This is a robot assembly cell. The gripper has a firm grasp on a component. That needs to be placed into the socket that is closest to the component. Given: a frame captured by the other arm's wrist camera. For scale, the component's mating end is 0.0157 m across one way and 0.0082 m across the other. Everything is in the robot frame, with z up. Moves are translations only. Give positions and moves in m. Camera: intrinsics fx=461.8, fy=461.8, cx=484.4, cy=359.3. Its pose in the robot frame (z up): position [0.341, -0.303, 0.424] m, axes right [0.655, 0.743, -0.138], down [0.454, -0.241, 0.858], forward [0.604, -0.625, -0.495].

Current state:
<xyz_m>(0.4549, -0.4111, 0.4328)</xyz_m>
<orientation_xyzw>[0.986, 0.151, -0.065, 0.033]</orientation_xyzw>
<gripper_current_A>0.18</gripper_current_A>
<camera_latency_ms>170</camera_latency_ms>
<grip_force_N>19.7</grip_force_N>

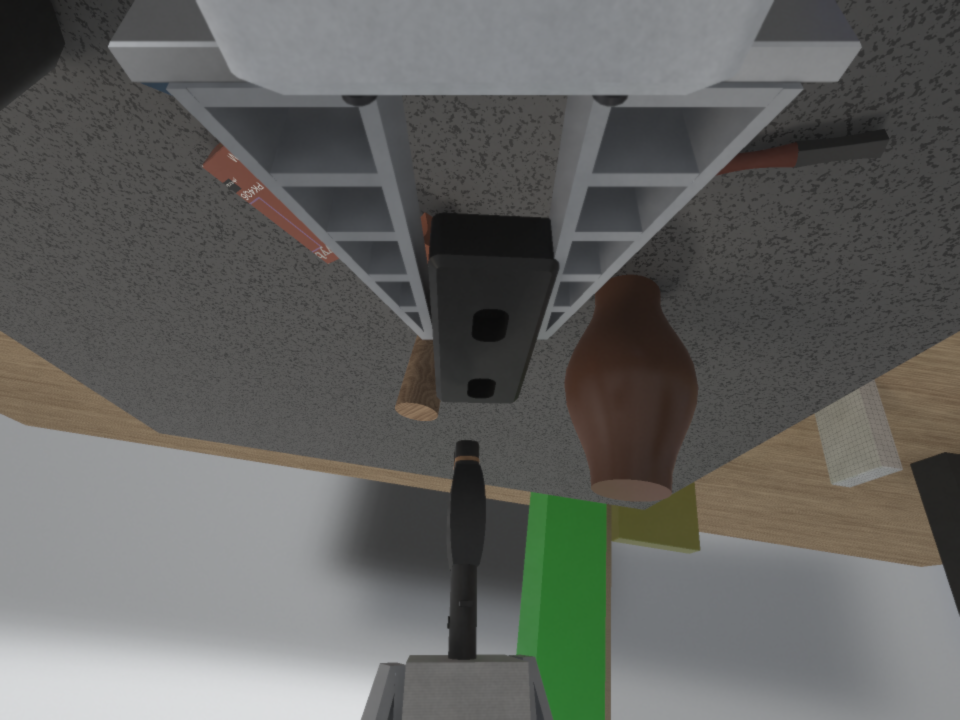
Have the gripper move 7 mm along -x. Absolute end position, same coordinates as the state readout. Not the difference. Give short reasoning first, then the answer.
Now at (0.4549, -0.4111, 0.4328)
Move by (-0.0070, 0.0000, 0.0000)
x: 0.4549 - 0.0070 = 0.4479
y: -0.4111 + 0.0000 = -0.4111
z: 0.4328 + 0.0000 = 0.4328
Final answer: (0.4479, -0.4111, 0.4328)

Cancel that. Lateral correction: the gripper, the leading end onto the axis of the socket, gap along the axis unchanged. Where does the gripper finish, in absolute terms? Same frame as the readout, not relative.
(0.4573, -0.4064, 0.4321)
